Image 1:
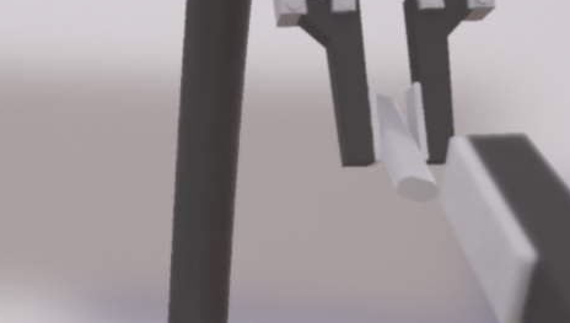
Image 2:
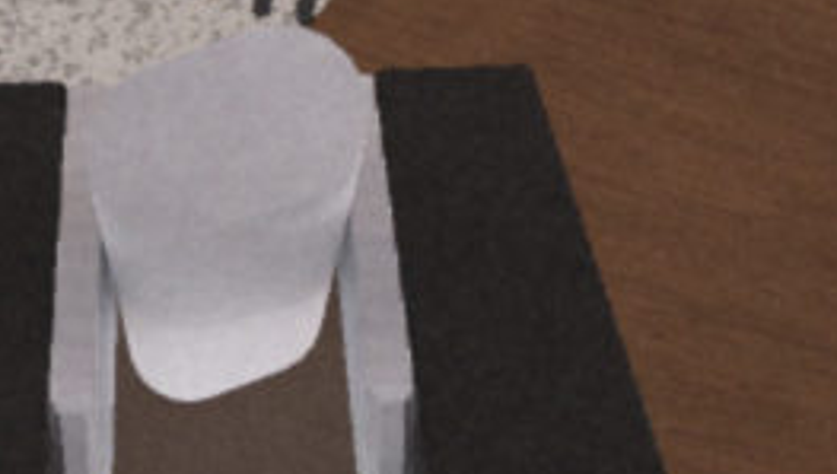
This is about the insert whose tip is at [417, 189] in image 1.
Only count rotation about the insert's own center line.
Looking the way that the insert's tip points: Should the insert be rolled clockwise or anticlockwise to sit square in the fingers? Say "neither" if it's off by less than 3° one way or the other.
clockwise
